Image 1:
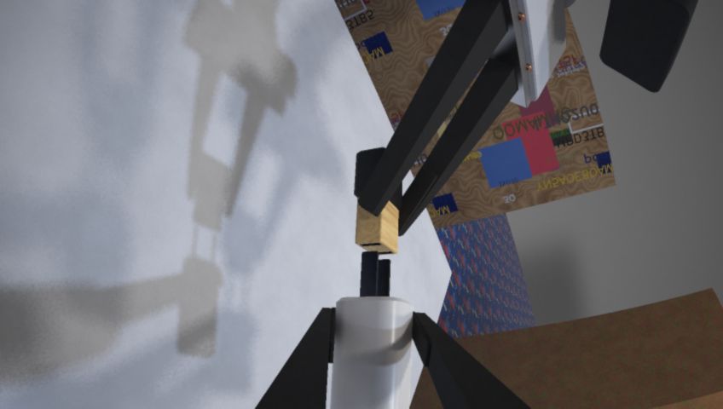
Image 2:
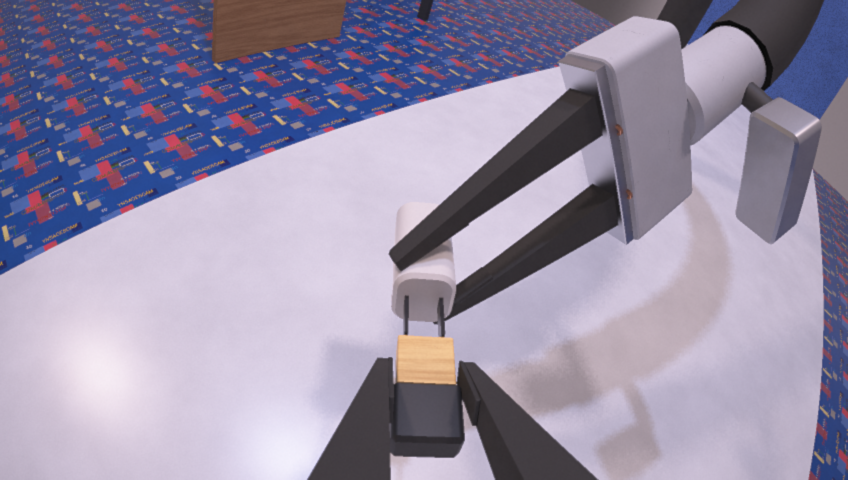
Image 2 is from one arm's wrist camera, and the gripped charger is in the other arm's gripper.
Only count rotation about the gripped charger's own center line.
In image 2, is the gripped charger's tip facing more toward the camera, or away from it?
Toward

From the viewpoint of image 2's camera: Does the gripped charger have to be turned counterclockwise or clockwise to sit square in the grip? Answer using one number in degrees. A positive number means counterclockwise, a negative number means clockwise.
28.9
